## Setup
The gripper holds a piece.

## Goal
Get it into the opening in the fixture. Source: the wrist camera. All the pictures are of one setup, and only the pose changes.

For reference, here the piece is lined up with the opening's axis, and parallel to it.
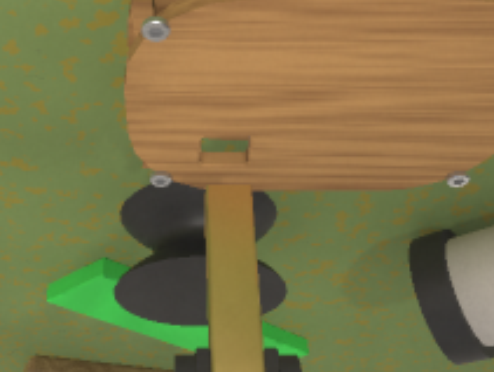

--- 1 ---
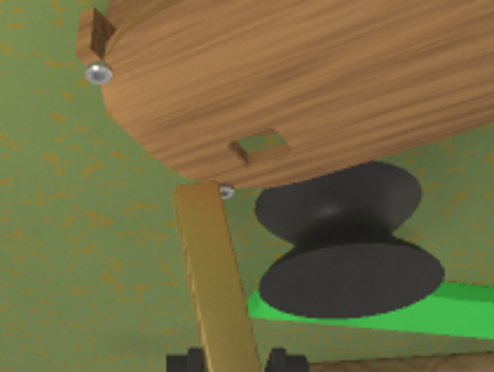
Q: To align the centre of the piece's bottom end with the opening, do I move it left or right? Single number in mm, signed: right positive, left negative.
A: 12.0

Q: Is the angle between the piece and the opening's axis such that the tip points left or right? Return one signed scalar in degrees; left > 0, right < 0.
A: 9.4

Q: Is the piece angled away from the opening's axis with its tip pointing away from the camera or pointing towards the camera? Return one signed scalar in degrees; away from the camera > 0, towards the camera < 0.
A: -5.1

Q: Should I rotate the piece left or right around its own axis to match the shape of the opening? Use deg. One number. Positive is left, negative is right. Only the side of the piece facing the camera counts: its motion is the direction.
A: 31.4

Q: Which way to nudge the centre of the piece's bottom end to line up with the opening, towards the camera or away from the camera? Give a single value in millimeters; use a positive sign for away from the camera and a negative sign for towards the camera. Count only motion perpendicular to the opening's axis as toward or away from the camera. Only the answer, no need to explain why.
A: -0.1

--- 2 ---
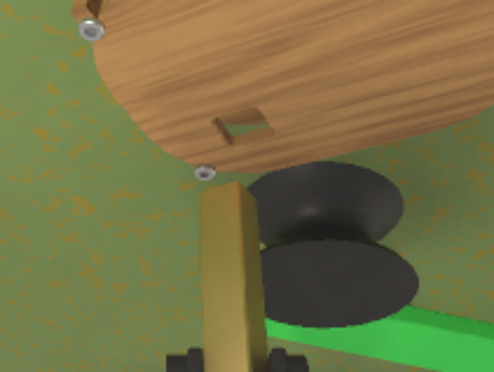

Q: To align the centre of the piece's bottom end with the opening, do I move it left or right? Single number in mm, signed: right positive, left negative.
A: 2.5

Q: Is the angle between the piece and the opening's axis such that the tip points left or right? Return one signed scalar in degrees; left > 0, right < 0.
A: 4.4

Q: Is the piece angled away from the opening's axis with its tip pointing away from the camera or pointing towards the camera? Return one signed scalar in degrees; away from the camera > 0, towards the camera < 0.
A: -4.3

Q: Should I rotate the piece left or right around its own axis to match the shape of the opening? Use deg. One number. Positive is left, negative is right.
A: -1.1

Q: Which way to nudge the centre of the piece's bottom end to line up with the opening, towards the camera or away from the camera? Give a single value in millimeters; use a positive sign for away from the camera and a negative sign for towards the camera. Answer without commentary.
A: -3.7

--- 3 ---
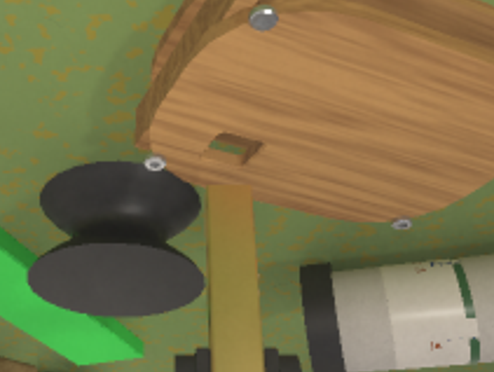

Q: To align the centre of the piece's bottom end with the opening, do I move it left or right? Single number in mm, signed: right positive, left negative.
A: 1.3

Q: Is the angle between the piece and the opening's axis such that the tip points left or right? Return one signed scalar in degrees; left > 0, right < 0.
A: 0.0

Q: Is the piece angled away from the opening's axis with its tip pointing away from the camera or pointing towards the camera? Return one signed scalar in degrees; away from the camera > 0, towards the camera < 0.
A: 0.0

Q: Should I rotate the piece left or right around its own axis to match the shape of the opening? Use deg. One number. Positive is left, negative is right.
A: -24.0

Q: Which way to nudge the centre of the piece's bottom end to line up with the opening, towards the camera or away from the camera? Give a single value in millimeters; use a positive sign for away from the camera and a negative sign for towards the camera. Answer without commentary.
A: 0.4

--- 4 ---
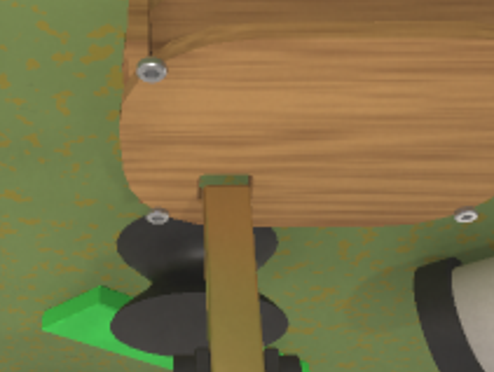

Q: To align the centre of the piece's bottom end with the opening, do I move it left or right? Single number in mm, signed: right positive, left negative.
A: -0.1

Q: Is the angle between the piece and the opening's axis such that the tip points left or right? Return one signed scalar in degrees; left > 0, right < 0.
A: 0.3

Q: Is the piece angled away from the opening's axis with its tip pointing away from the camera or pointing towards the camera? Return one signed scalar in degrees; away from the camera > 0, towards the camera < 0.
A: 0.3

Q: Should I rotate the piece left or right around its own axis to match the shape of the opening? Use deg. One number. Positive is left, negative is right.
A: 0.0

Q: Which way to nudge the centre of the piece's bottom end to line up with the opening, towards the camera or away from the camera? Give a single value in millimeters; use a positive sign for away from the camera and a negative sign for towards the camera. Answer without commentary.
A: -0.4

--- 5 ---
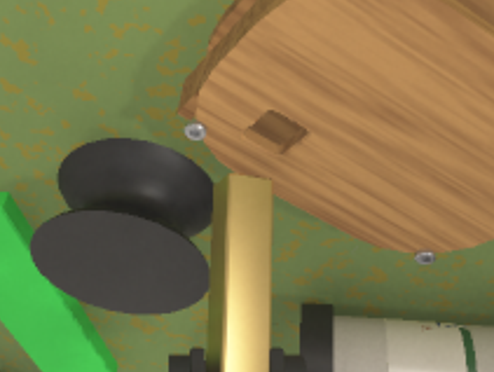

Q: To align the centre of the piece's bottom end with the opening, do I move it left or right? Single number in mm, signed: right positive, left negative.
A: 4.8

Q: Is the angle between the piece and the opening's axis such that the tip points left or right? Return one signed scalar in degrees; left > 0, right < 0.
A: 4.3

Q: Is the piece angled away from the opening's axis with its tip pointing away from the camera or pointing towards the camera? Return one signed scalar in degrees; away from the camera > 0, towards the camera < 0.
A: -21.6

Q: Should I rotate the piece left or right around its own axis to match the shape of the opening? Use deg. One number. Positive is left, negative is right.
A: -12.3

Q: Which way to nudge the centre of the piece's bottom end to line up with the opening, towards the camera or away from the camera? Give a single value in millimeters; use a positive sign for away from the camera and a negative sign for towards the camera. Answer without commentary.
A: 2.0

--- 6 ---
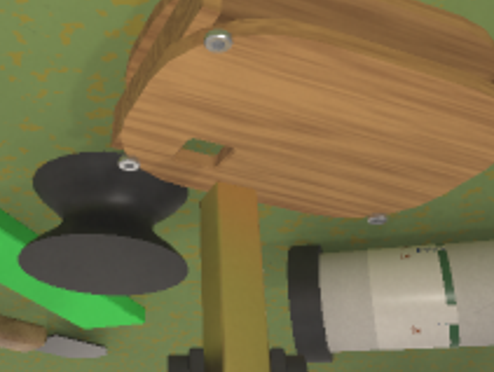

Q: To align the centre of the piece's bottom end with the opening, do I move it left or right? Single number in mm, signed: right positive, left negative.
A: -4.5

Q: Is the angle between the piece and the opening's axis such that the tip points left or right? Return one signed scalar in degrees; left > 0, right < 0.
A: 2.2

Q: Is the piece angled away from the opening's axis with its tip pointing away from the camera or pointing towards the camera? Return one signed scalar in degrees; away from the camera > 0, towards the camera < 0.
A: 4.5

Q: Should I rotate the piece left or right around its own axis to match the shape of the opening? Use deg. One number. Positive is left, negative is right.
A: 0.1

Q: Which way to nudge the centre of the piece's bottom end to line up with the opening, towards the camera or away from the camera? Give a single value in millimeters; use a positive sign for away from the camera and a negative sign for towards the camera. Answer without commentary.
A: 4.1

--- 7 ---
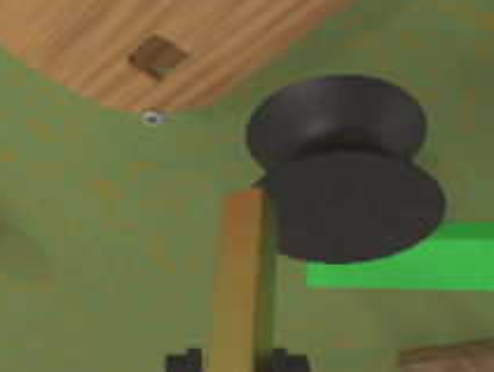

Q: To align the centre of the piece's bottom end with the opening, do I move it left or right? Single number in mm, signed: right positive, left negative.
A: -17.7

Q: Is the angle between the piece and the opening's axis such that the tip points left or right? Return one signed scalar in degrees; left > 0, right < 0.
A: -2.5

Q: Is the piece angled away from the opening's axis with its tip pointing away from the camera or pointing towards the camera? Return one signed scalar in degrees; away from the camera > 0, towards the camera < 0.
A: 0.3

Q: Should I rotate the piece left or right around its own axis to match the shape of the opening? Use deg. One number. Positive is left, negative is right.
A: 21.6

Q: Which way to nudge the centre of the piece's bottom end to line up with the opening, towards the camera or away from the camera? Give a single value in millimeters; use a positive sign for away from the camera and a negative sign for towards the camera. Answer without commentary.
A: -16.1
